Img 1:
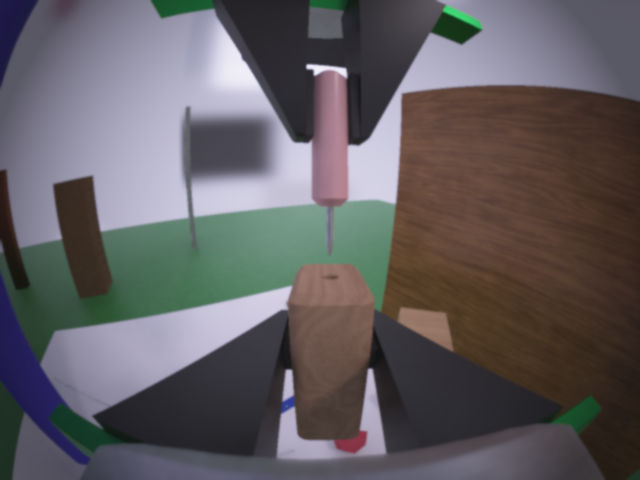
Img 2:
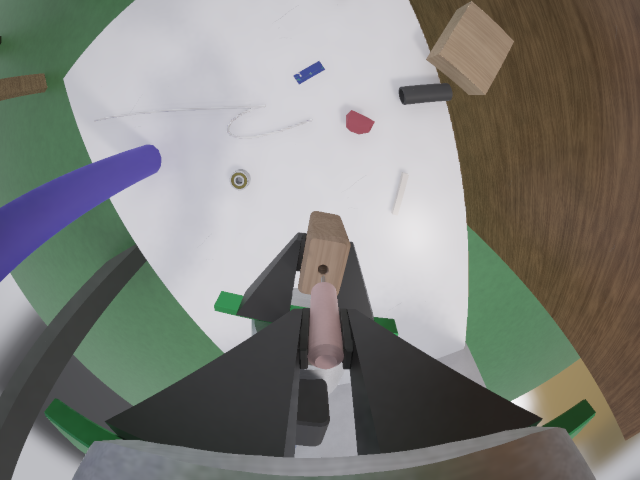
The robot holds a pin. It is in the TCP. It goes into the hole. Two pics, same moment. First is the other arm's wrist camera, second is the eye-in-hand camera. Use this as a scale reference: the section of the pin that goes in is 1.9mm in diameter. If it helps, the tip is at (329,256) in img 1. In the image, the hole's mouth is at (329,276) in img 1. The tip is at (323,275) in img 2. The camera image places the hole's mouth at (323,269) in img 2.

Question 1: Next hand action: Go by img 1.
It's lined up and straight, so slide it straight in.
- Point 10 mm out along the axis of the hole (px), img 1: (329,240)
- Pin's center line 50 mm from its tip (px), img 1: (329,79)
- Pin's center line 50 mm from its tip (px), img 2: (325,357)
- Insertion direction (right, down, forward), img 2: [0.00, -0.31, 0.95]
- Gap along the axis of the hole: 5.7 mm
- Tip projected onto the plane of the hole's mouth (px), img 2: (323,269)
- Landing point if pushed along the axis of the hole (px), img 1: (329,276)
